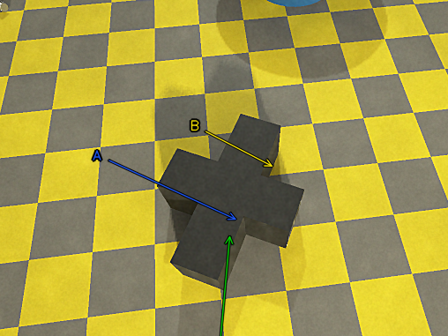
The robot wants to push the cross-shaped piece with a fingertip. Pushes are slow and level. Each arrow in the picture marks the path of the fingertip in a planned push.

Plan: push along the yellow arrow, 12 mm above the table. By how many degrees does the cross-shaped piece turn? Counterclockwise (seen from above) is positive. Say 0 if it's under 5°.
-34

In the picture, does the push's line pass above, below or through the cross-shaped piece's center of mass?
Above it

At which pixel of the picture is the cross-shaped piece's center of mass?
(232, 199)

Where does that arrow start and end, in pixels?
From (205, 131) to (271, 165)
